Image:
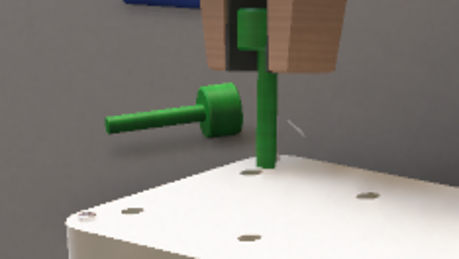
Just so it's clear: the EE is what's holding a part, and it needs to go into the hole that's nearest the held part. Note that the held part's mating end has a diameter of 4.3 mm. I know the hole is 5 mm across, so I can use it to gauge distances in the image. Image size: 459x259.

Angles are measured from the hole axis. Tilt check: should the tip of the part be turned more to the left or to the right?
right
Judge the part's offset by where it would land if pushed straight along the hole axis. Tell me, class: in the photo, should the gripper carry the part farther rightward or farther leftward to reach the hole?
It should carry it farther leftward.
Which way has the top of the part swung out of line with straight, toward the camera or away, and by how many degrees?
Away from the camera, 12°
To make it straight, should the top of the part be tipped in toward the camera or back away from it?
It should be tipped 12 degrees in toward the camera.
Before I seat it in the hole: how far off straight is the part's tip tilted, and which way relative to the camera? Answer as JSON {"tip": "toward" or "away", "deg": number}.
{"tip": "toward", "deg": 12}
